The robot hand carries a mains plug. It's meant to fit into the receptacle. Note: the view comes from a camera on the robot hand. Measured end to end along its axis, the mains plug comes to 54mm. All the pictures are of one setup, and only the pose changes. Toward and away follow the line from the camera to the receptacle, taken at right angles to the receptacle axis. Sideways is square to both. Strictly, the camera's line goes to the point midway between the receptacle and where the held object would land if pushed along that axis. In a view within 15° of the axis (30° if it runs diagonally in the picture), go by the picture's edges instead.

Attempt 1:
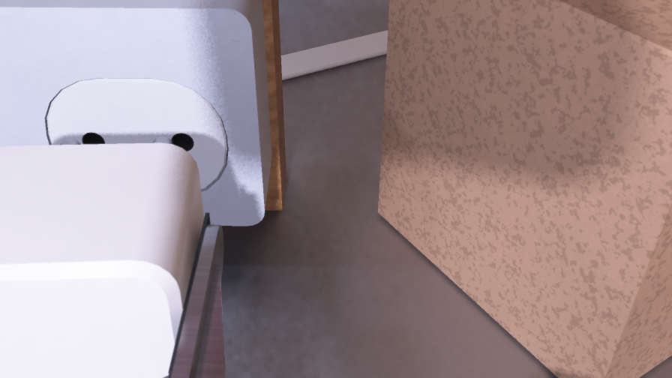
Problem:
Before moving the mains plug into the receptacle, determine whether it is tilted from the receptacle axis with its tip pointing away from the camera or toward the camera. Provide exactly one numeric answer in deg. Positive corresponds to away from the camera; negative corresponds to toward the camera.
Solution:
4

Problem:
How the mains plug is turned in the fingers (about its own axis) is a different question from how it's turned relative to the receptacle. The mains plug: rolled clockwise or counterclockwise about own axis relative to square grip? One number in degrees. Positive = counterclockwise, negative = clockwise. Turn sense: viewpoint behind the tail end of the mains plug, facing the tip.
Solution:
1

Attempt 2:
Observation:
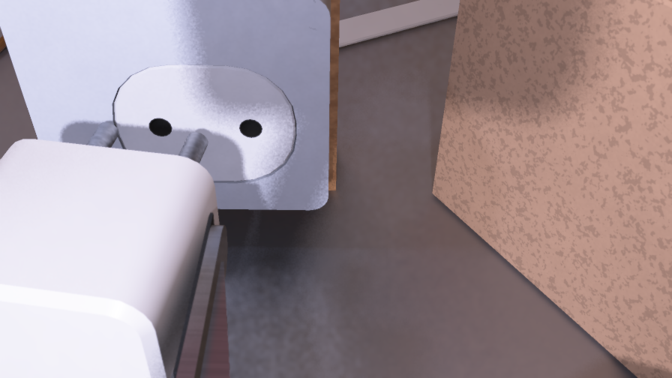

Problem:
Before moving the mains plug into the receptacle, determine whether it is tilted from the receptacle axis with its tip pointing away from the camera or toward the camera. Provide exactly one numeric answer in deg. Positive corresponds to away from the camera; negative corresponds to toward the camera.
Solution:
-3

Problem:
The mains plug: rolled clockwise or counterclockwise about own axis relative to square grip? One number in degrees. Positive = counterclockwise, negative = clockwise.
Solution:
1

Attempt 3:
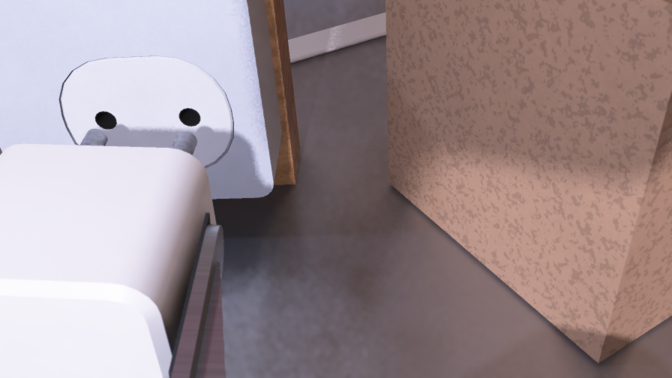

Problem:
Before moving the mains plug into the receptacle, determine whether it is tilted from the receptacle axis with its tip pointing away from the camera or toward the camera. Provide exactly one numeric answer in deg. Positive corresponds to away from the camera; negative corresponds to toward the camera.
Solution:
-2

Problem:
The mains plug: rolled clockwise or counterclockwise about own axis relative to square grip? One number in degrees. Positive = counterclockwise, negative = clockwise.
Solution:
4
